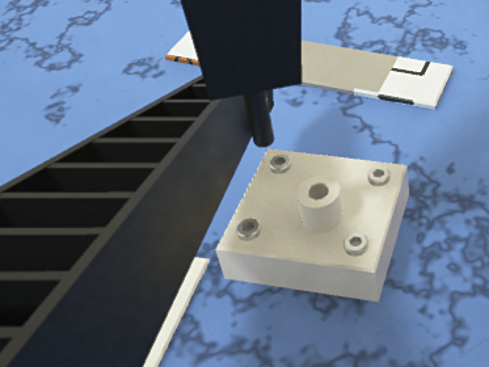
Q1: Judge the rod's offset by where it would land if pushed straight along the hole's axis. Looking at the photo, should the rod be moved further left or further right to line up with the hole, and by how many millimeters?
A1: Further right, 9 mm

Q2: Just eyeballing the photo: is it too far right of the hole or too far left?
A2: It's too far left.

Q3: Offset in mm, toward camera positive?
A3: 1 mm

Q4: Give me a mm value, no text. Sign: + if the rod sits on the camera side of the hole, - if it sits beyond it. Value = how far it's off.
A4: 1

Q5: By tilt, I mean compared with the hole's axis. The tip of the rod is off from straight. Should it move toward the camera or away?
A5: toward

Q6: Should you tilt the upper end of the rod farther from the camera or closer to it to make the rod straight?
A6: farther

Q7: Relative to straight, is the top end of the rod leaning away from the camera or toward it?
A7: It leans 9 degrees toward the camera.
